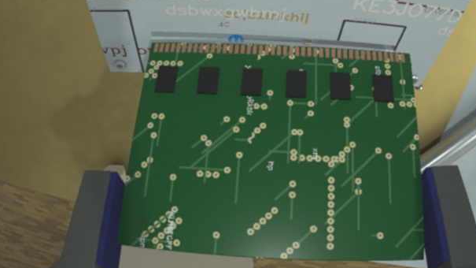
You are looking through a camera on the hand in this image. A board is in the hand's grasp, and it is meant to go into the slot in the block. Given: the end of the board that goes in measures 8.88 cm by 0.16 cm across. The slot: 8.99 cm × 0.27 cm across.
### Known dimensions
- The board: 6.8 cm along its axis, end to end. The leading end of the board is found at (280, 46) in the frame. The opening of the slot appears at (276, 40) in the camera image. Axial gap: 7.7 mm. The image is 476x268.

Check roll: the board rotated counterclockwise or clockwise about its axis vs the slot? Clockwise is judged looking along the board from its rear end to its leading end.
Counterclockwise
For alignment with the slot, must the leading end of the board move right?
No
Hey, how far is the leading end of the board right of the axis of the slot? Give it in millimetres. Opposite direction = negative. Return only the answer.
1.4
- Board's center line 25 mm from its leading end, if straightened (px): (281, 109)
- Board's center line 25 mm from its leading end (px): (276, 114)
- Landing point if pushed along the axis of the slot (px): (280, 29)
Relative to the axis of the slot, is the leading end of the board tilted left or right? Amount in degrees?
4° right
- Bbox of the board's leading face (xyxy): [157, 42, 403, 54]
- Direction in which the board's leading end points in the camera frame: [0.05, -0.92, 0.38]
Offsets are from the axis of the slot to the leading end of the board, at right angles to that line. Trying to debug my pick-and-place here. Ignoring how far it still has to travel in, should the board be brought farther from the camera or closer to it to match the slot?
Farther
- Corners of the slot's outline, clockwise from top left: (153, 32), (393, 46), (391, 51), (154, 38)
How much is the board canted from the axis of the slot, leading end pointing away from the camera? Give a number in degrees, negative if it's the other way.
-9
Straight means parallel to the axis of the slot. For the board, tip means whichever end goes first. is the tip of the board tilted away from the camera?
no
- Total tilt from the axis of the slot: 9°
